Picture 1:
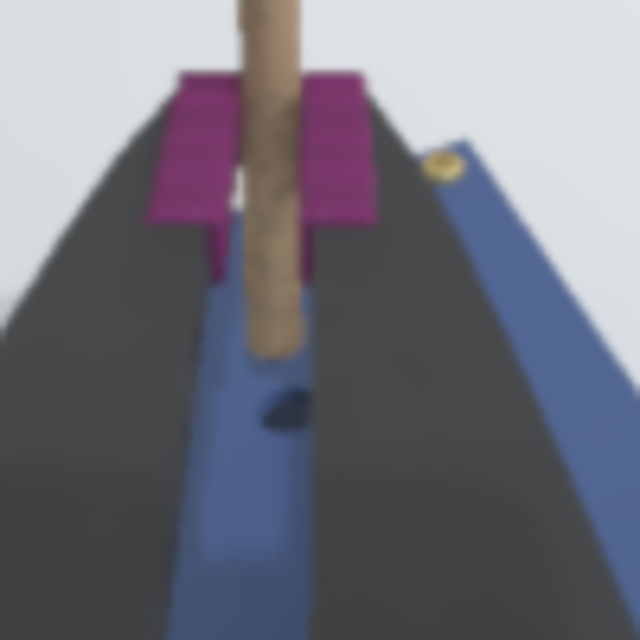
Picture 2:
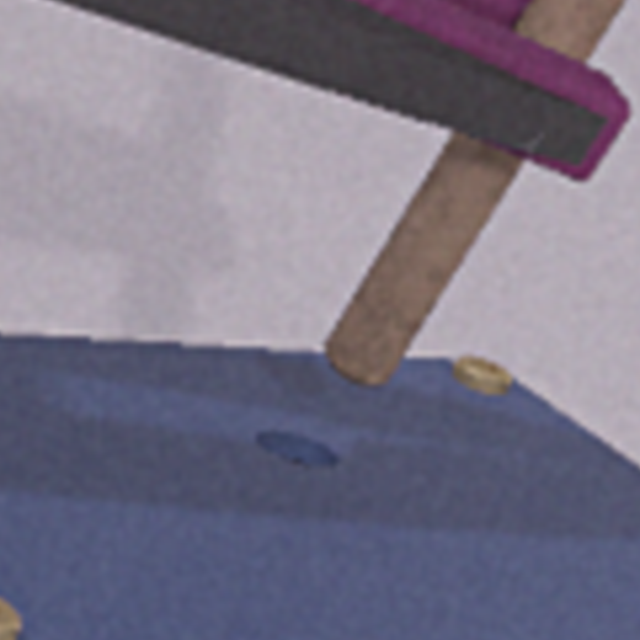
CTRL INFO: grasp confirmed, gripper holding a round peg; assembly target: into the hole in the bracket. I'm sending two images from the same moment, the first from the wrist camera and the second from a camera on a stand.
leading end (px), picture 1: x=274, y=349
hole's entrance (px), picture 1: x=287, y=410
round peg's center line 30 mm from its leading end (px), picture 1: x=270, y=100
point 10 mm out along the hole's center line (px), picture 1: x=271, y=347
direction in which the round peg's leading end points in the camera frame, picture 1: [0.00, 0.95, 0.31]
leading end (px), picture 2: x=350, y=372
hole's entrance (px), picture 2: x=297, y=448
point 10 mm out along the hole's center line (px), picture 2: x=332, y=336
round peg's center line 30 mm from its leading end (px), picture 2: x=544, y=57
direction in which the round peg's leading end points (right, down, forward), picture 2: [-0.46, 0.76, 0.46]
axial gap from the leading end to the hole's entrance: 7.2 mm
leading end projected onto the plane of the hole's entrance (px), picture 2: x=324, y=452
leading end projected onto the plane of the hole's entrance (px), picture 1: x=285, y=394
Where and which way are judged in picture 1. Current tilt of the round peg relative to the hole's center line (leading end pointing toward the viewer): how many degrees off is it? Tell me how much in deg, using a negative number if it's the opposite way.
9
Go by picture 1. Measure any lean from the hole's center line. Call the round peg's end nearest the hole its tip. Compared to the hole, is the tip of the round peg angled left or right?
Left.
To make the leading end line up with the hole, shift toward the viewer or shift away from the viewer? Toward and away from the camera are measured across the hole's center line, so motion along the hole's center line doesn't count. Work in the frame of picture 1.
toward
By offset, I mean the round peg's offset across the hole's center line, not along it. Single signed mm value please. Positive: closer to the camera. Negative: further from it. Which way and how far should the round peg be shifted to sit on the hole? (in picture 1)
2.5
